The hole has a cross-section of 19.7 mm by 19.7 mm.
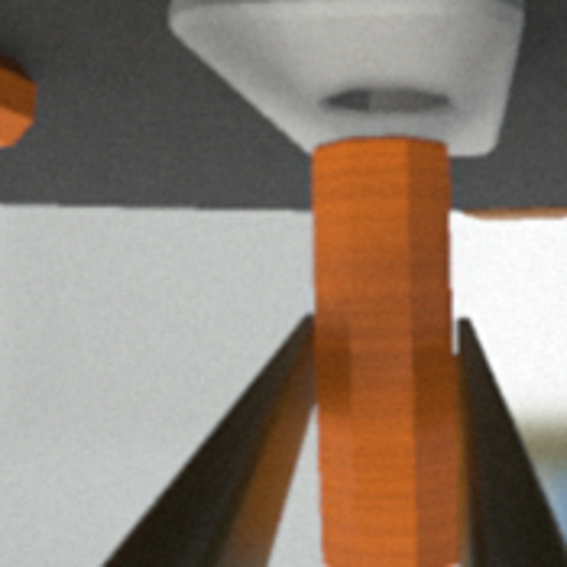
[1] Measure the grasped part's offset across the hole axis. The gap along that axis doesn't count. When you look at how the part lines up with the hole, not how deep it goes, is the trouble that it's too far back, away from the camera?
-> No
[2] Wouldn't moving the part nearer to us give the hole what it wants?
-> No
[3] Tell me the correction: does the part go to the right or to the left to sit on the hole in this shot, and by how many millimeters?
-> To the right, 0.9 millimeters
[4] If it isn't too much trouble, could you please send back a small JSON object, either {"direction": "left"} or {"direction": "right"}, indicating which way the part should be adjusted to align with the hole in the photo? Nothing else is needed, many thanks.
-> {"direction": "right"}
